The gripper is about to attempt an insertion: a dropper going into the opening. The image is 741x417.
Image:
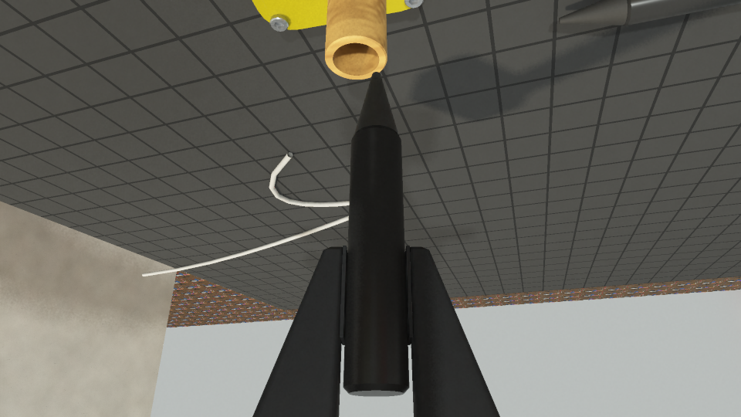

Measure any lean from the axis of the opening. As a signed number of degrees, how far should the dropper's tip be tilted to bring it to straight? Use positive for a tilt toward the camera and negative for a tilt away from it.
+4°
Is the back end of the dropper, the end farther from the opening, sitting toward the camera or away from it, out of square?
Toward the camera
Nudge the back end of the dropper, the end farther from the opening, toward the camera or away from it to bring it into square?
Away from it
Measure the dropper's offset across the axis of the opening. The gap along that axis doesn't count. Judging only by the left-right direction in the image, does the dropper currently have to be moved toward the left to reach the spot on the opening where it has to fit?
Yes
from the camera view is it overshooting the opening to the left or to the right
to the right
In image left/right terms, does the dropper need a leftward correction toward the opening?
Yes
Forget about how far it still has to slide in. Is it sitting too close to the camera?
Yes
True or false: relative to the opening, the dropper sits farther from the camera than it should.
False
